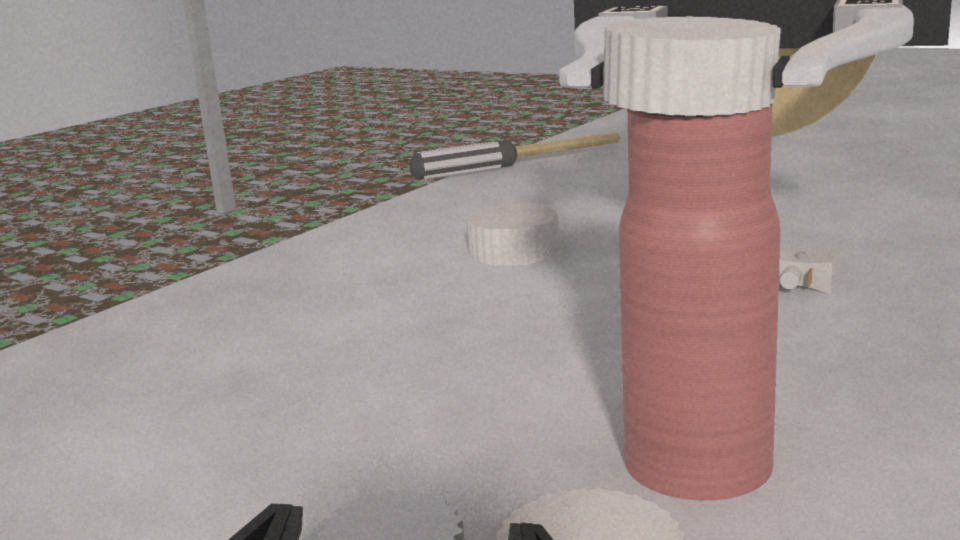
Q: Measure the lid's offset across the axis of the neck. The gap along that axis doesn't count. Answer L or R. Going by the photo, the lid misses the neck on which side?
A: L

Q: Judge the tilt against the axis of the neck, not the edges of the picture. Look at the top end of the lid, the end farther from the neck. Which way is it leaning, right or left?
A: Right

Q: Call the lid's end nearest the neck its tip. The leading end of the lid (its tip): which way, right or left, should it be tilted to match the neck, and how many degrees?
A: Right, 3°
